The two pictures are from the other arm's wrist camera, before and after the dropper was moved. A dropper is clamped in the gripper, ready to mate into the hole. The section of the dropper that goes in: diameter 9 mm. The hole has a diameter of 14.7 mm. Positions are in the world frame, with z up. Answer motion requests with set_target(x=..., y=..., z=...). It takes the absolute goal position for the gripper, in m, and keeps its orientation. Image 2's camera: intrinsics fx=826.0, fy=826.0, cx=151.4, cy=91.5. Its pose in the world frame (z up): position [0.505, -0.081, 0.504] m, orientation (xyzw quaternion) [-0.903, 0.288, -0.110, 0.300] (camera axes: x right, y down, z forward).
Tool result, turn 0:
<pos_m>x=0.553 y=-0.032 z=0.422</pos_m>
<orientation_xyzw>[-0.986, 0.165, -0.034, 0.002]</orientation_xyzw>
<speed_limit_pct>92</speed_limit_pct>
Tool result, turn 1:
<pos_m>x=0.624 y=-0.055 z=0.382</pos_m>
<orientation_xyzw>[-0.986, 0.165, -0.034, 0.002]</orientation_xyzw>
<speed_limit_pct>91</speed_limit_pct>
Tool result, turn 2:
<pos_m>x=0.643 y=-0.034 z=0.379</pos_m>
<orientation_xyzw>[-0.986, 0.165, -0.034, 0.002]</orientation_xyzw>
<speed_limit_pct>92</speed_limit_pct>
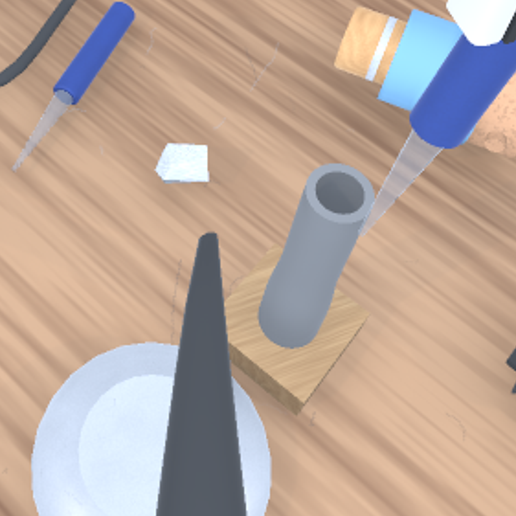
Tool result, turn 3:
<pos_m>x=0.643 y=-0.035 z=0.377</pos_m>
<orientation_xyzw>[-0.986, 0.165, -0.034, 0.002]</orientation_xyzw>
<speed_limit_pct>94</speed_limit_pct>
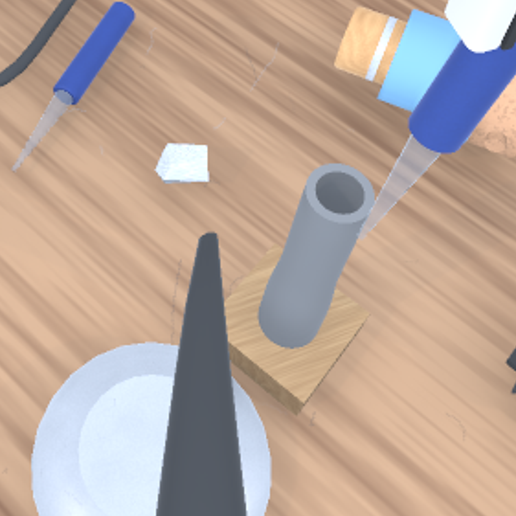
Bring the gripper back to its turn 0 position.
set_target(x=0.553, y=-0.032, z=0.422)
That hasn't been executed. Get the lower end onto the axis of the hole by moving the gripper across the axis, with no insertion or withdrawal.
set_target(x=0.649, y=-0.021, z=0.377)
